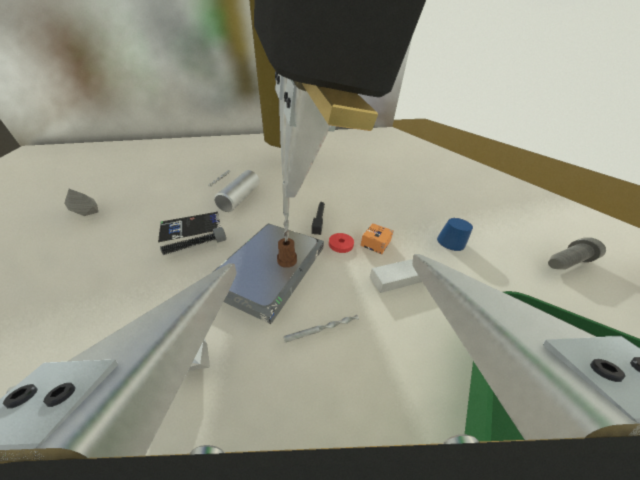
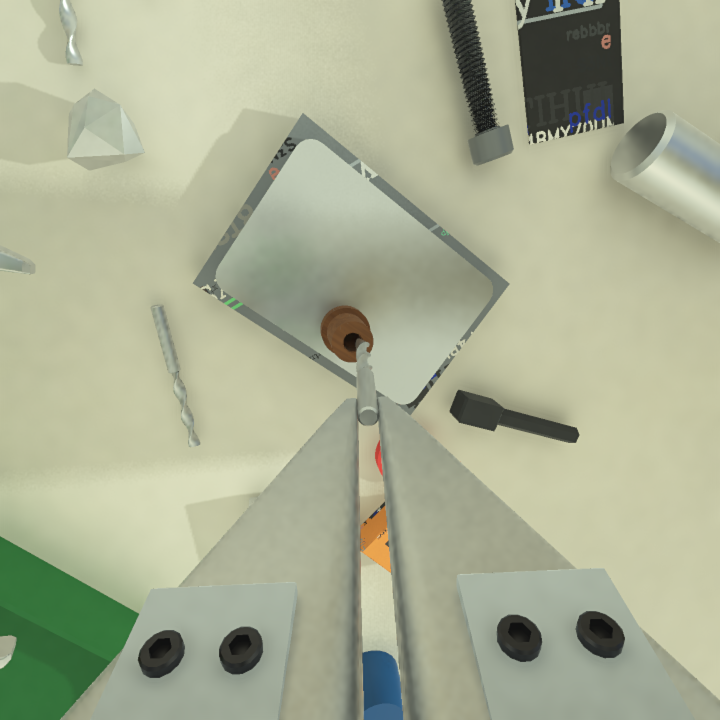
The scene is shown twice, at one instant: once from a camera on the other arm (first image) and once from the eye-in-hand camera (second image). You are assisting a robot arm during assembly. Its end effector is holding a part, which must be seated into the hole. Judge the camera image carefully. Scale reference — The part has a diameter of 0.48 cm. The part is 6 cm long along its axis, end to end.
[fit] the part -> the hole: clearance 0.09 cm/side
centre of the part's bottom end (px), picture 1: (286, 240)
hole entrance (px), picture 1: (286, 243)
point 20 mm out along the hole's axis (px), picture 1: (285, 224)
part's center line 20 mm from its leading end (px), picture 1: (286, 223)
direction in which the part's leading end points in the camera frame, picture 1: [-0.11, 0.68, 0.73]
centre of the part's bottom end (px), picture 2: (362, 343)
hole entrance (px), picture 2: (352, 342)
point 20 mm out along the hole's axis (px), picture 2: (362, 357)
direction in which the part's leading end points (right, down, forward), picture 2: [-0.02, -0.31, 0.95]
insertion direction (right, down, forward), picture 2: [-0.17, -0.27, 0.95]
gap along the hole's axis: 0.4 mm
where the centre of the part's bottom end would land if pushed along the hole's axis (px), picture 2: (362, 342)
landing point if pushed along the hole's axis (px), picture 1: (286, 240)

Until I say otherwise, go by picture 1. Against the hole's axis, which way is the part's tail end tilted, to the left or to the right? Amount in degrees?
2 degrees right

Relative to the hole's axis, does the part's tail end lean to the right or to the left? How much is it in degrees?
2 degrees right

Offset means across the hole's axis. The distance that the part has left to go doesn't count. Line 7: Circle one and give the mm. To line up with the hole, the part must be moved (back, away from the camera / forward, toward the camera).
Forward, toward the camera, 3.3 mm

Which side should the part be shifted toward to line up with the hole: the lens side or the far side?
the lens side

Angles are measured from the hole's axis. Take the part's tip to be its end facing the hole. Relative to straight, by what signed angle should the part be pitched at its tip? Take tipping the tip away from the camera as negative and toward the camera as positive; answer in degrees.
+9°

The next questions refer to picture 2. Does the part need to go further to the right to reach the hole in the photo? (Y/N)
N

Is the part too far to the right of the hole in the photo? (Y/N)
Y
